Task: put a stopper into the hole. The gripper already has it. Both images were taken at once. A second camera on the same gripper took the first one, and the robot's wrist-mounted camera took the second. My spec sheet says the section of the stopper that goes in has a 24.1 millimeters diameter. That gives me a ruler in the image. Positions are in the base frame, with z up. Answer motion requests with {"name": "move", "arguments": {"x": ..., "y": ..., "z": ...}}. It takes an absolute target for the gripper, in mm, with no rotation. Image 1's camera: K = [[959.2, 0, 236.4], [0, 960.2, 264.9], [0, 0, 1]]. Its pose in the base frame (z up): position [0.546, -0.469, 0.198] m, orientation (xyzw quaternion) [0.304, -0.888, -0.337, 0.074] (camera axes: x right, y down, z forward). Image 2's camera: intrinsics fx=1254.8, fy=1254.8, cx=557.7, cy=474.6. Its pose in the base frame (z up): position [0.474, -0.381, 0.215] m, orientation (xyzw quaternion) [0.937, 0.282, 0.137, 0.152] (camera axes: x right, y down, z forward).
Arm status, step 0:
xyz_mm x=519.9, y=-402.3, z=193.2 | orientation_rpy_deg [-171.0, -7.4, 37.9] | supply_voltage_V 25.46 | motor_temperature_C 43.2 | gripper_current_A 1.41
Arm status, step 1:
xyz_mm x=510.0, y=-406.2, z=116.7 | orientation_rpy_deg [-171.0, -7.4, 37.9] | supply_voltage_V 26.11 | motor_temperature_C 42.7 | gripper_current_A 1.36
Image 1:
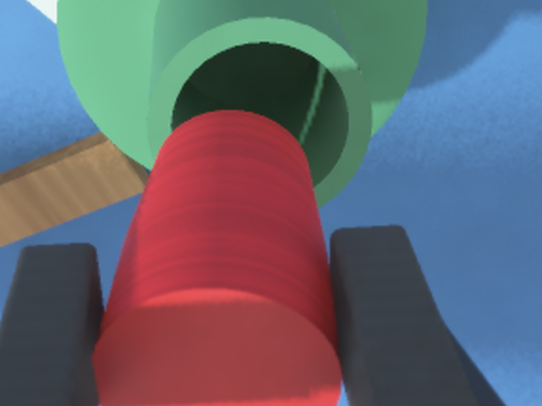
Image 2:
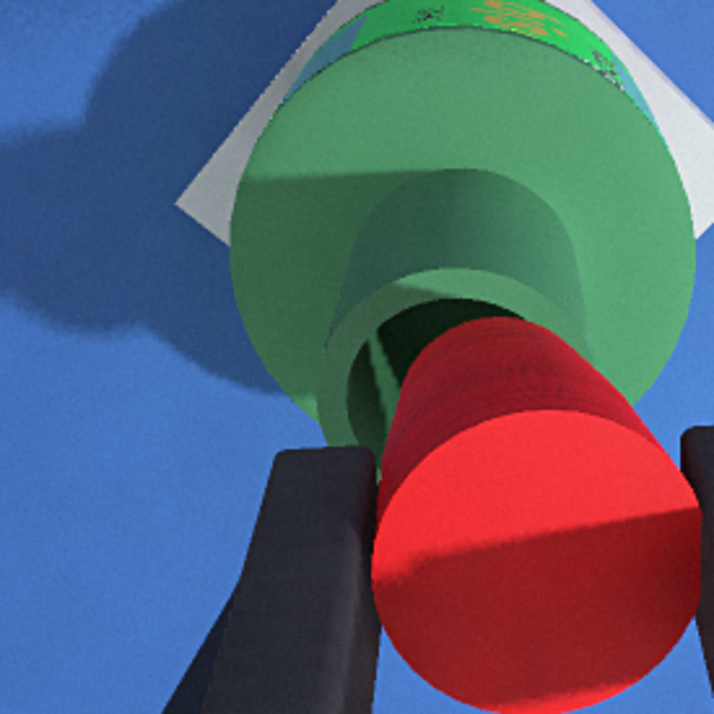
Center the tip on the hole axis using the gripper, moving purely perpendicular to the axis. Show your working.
Now at x=510.0, y=-406.2, z=116.7
Move by x=-1.7, y=-4.8, z=-0.9
x: 510.0 - 1.7 = 508.3
y: -406.2 - 4.8 = -411.0
z: 116.7 - 0.9 = 115.8
So: {"name": "move", "arguments": {"x": 508.3, "y": -411.0, "z": 115.8}}

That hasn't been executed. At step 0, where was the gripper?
x=519.9, y=-402.3, z=193.2

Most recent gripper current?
1.36 A
